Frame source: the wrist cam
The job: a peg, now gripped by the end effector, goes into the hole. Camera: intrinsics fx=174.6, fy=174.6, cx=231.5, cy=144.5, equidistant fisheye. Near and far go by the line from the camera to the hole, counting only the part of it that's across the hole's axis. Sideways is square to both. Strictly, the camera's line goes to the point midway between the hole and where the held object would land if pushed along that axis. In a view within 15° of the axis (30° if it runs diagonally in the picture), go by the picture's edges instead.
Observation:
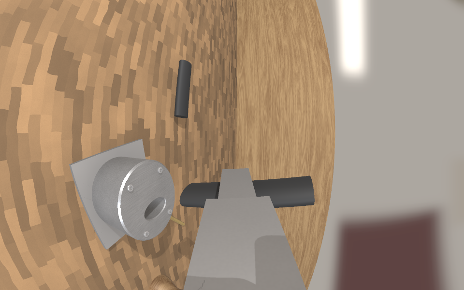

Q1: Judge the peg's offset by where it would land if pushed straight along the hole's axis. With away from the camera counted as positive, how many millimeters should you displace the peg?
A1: 8.7 mm

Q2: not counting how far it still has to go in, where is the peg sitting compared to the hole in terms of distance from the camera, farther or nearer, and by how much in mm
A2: nearer, 8.7 mm

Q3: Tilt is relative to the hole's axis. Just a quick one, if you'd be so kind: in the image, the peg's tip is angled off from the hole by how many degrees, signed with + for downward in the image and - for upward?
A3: +6°

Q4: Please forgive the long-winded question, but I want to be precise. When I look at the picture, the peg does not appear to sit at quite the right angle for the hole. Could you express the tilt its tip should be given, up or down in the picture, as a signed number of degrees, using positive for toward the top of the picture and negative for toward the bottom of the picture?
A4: +6°

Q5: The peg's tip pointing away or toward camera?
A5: away

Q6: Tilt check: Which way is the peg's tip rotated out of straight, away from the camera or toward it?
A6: The tip is rotated 4° away from the camera.

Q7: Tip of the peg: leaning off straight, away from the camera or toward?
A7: Away

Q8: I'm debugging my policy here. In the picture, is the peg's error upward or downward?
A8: Upward
